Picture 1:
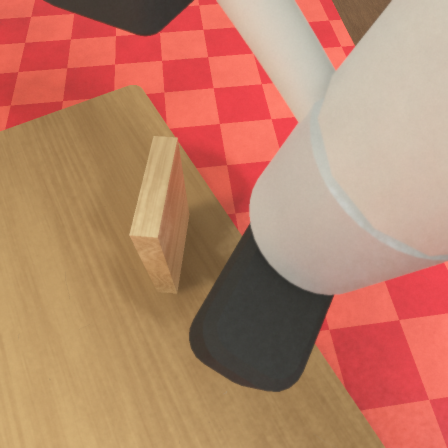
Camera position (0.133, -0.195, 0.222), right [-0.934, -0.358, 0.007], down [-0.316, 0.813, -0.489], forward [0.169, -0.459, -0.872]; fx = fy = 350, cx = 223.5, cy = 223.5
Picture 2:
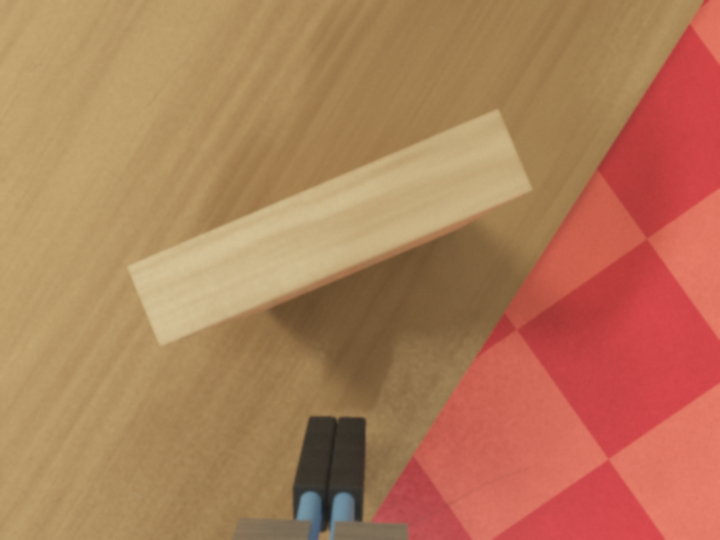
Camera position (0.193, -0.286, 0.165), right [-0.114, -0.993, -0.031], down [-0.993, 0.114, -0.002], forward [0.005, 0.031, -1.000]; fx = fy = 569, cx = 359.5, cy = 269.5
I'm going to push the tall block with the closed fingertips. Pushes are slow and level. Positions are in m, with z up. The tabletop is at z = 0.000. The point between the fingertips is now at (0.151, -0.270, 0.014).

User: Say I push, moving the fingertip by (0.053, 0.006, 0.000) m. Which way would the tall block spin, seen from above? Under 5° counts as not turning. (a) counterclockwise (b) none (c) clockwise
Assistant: c

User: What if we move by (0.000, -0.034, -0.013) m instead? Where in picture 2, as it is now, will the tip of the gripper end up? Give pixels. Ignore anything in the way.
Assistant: (457, 411)
